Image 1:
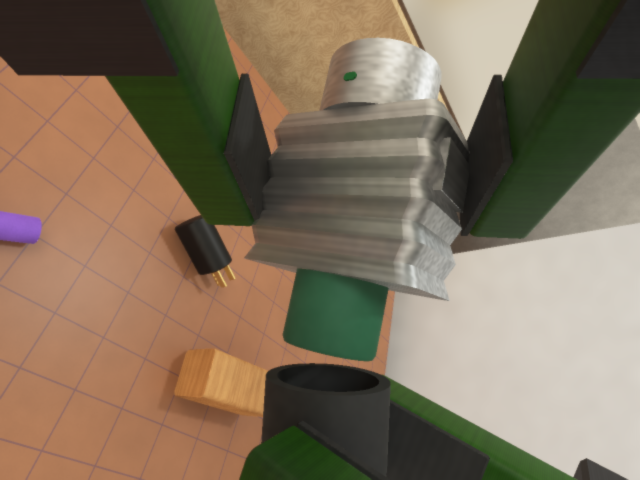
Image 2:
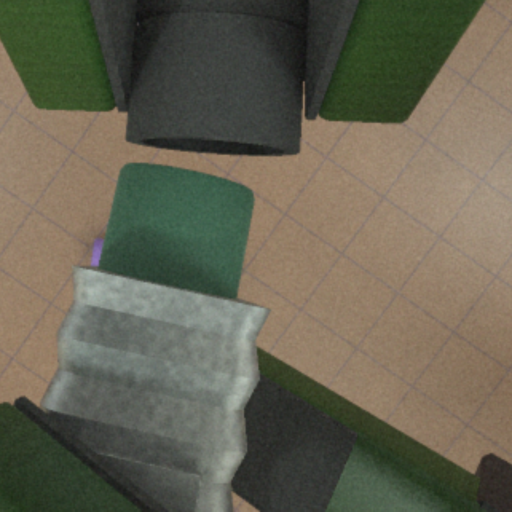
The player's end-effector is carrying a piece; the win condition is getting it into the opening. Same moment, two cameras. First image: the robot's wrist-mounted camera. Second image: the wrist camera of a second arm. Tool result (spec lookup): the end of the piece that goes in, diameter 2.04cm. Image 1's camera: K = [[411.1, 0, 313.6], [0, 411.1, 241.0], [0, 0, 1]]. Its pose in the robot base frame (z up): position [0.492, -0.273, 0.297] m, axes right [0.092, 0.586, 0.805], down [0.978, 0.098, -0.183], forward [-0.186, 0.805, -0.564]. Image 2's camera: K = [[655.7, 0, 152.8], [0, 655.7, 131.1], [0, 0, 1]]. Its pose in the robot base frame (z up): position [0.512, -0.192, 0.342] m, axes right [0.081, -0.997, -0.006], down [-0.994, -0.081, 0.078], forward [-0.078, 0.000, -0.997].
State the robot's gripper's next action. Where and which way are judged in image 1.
Swing the piece's tail end 9° left and 3° to the near side, pivoting on its leading end. Shift the piece 3.7 mm to the near side. Then push it straight in.
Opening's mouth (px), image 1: (327, 377)
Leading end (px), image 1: (327, 349)
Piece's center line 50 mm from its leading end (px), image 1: (372, 130)
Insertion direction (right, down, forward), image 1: [-0.06, 1.00, -0.08]
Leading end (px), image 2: (187, 179)
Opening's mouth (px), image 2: (211, 147)
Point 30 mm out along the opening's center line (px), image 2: (196, 358)
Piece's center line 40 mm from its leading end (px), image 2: (129, 464)
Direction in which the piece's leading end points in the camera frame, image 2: [0.21, -0.96, 0.20]
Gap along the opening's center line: 4.9 mm
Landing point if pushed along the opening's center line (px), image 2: (190, 146)
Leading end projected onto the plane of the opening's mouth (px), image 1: (326, 372)
